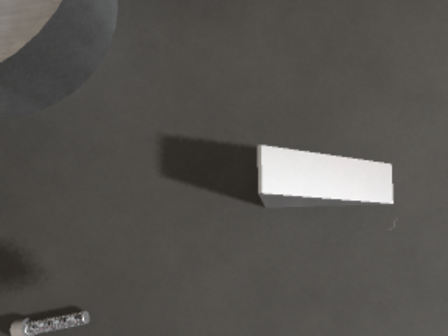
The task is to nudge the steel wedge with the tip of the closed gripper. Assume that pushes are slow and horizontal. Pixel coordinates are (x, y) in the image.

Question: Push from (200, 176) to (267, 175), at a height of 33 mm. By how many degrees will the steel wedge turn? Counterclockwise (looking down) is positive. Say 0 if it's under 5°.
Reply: 0
